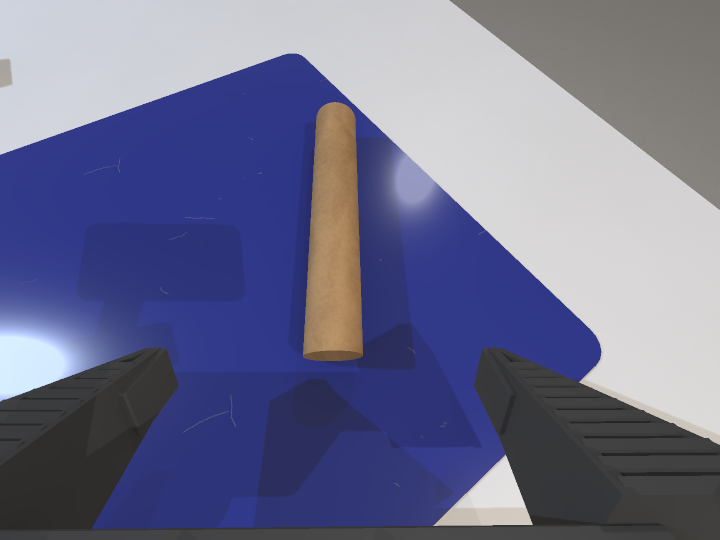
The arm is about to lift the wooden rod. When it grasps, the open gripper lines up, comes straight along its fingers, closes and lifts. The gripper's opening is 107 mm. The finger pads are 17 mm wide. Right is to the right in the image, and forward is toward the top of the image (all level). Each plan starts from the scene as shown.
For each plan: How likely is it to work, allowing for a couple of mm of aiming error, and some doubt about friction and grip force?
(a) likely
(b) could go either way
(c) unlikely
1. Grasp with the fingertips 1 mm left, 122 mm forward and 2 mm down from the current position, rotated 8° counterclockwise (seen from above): c
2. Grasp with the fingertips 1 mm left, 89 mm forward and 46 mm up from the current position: c
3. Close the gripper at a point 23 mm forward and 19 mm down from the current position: a
